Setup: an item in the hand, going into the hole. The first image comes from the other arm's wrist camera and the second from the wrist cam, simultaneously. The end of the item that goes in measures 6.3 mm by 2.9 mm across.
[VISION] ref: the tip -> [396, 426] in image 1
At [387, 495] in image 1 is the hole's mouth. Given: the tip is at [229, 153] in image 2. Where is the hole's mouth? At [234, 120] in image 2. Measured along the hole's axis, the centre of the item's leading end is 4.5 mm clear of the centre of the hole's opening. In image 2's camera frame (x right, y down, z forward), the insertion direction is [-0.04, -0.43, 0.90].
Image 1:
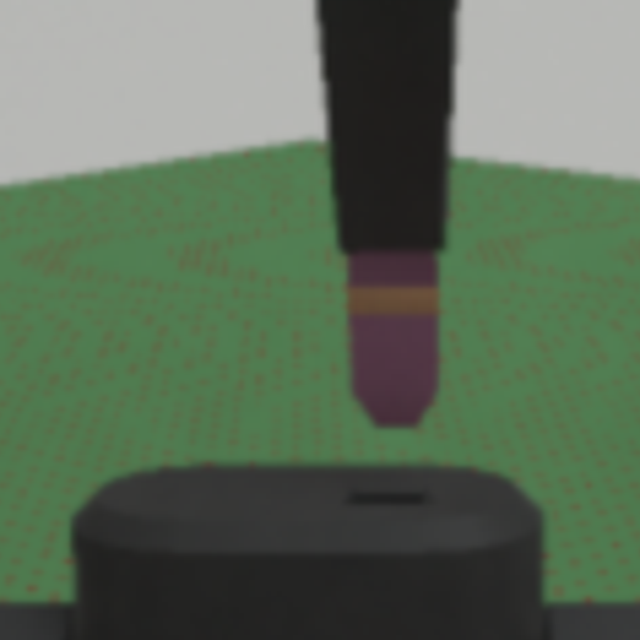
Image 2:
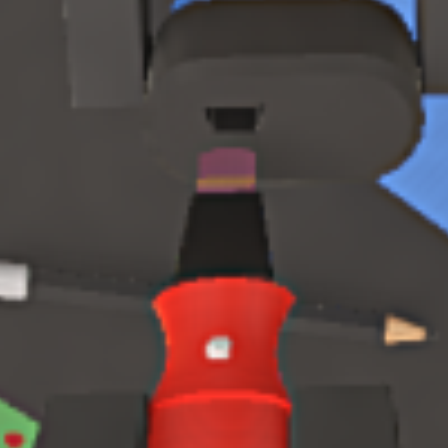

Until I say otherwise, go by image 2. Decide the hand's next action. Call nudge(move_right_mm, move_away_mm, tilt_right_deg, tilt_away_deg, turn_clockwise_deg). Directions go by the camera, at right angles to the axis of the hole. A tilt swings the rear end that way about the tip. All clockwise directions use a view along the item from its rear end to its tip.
nudge(0.4, -2.0, -1, 0, 0)
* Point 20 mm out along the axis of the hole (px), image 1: [386, 214]
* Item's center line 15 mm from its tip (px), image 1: [392, 217]
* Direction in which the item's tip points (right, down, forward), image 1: [0.02, 0.99, 0.15]
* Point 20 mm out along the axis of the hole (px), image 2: [229, 205]
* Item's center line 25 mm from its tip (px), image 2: [225, 268]
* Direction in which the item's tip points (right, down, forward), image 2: [-0.05, -0.43, 0.90]
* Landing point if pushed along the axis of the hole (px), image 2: [230, 135]
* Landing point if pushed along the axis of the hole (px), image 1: [396, 487]
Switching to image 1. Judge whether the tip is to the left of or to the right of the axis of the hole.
Right
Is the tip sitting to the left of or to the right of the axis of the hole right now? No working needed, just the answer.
Right
